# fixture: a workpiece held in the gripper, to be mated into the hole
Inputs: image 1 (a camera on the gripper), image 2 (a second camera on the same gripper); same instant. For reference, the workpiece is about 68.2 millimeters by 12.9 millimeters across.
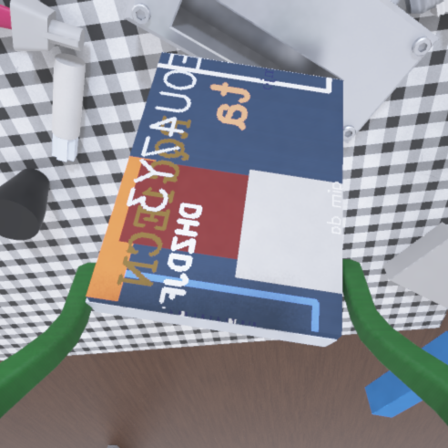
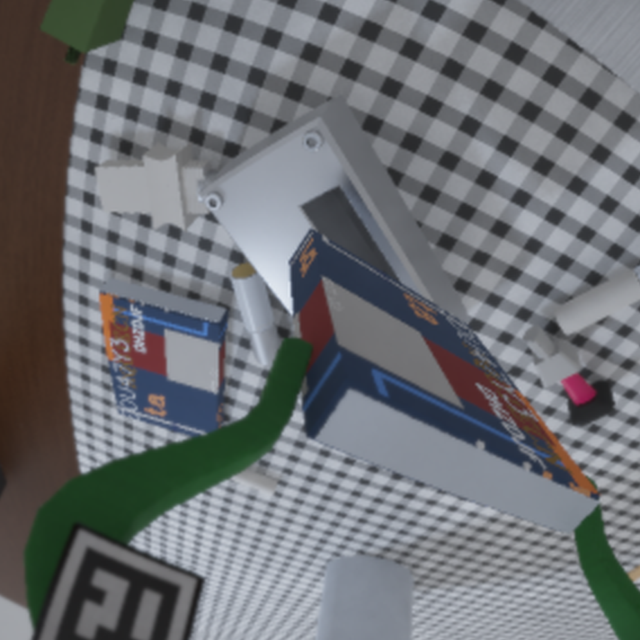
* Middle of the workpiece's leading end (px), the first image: (250, 77)
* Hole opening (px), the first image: (260, 55)
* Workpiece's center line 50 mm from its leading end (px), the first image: (234, 186)
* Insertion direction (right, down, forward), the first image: [-0.01, -0.69, 0.73]
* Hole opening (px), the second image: (371, 276)
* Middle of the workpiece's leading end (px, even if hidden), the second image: (383, 293)
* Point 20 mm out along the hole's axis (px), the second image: (363, 308)
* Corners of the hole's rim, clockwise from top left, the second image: (299, 207), (338, 186), (435, 337), (399, 350)
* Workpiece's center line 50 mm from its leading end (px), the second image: (419, 363)
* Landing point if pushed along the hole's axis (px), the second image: (387, 273)
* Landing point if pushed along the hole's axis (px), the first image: (249, 65)
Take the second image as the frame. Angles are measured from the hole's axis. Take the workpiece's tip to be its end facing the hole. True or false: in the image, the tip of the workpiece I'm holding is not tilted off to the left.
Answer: False
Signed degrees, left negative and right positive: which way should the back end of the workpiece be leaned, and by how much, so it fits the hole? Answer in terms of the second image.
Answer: -15°
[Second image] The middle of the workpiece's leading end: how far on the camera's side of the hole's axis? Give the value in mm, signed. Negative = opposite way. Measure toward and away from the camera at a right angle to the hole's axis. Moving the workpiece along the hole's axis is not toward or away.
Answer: +2
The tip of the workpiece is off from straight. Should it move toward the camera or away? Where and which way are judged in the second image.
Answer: toward
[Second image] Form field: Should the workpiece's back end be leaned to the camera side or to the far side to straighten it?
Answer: The back end should be leaned 17° to the far side.
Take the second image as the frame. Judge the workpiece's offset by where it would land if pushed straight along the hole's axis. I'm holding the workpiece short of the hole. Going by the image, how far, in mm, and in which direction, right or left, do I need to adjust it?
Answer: 6 mm, left
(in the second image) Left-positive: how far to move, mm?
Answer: 6 mm
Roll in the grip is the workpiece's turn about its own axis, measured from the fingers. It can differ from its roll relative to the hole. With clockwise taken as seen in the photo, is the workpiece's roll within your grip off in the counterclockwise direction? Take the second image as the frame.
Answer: No
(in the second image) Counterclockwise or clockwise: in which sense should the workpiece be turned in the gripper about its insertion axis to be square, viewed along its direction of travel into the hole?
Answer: Counterclockwise
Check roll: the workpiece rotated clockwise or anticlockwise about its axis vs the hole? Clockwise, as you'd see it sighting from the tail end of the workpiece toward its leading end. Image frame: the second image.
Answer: Anticlockwise
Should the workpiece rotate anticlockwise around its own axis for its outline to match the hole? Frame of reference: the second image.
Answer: No
